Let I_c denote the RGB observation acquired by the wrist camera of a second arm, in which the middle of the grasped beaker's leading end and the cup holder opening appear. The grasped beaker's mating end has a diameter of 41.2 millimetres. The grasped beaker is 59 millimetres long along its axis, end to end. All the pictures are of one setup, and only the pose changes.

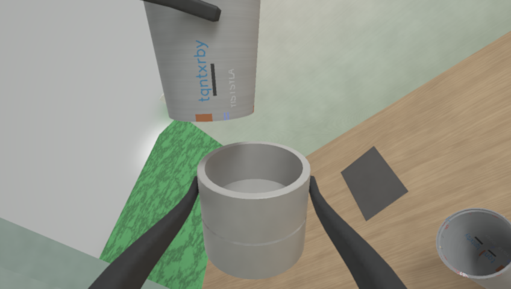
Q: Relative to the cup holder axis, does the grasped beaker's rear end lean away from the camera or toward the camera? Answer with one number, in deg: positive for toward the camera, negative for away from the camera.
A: -10.0

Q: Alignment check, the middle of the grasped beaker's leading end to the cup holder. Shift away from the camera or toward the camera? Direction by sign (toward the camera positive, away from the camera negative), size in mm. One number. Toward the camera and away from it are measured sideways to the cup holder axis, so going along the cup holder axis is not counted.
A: 13.7
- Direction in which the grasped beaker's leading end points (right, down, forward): [0.03, 0.96, 0.27]
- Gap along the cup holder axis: 22.7 mm

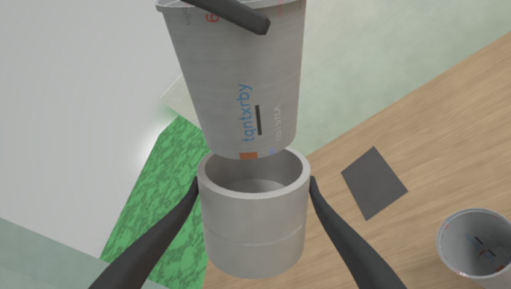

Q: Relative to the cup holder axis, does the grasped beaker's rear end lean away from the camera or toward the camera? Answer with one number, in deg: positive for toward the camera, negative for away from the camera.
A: 5.5

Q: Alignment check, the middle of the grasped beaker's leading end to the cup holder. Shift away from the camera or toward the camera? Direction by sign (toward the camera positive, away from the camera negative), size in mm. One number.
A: -2.9
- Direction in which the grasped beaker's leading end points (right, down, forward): [0.09, 0.85, 0.52]
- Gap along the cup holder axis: 18.1 mm

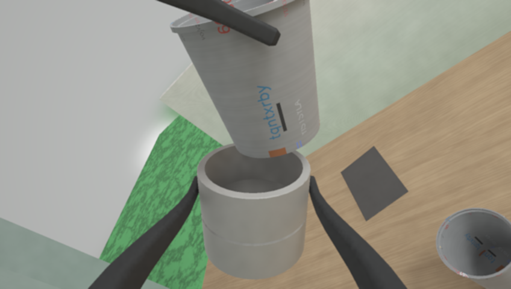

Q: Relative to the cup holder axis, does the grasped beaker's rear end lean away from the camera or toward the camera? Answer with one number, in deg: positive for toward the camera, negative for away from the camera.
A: 5.8

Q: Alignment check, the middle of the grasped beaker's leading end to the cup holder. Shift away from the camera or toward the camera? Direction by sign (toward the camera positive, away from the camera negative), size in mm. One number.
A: 2.4
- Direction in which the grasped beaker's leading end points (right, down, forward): [0.26, 0.82, 0.50]
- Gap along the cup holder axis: 16.8 mm

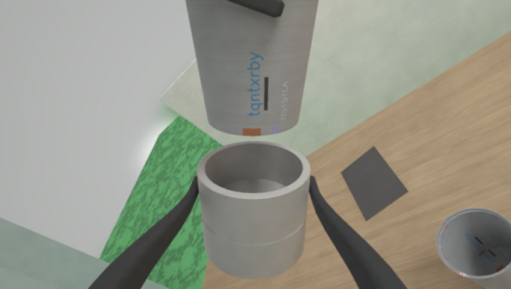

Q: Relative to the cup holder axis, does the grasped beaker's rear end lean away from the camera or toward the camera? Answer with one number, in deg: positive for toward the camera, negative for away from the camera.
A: 0.0

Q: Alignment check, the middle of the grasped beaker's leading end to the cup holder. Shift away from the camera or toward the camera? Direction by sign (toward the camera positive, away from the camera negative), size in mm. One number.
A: 0.0
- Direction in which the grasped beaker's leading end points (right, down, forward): [0.00, 0.90, 0.44]
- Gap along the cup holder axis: 24.9 mm

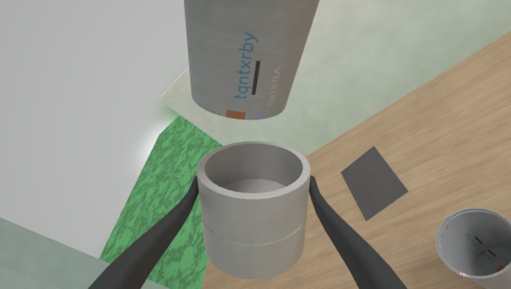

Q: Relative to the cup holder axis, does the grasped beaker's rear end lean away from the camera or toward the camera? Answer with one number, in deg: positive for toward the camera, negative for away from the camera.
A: 6.7

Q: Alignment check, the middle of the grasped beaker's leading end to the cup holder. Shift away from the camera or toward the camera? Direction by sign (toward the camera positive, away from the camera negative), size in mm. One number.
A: -1.2
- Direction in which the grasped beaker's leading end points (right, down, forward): [-0.15, 0.84, 0.53]
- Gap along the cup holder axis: 35.1 mm

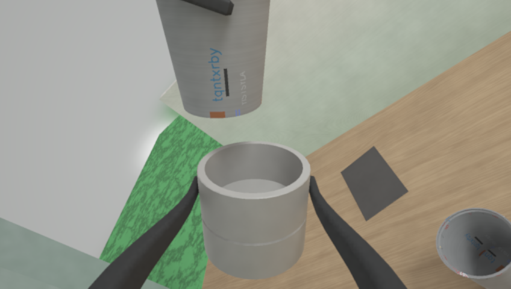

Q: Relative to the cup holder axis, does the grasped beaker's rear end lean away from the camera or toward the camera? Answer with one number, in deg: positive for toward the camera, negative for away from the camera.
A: 2.7

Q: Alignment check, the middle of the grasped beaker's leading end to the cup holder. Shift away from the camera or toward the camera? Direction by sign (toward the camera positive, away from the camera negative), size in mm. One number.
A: 26.8
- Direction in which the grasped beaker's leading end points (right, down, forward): [0.02, 0.88, 0.48]
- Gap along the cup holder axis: 23.5 mm

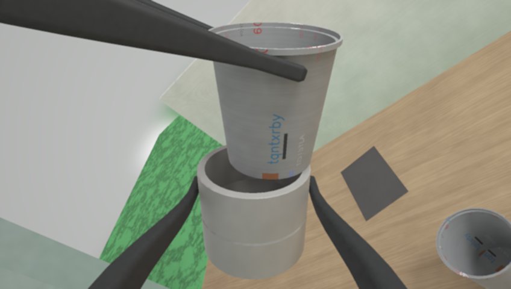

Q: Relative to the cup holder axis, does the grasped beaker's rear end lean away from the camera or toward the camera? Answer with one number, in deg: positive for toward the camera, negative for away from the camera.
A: 3.9

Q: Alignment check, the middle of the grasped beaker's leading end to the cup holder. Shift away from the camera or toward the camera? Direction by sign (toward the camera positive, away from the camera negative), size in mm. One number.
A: 4.9
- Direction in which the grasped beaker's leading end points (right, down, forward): [-0.02, 0.87, 0.50]
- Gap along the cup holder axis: 2.9 mm

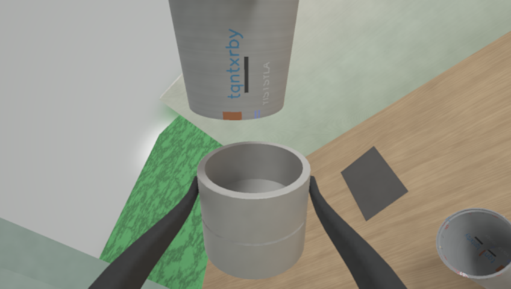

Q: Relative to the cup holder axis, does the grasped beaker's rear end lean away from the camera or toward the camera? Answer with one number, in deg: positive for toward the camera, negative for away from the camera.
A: -0.7

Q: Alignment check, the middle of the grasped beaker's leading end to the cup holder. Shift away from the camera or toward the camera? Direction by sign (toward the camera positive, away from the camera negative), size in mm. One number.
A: -1.3
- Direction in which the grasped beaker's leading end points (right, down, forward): [-0.01, 0.91, 0.42]
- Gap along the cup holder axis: 32.1 mm
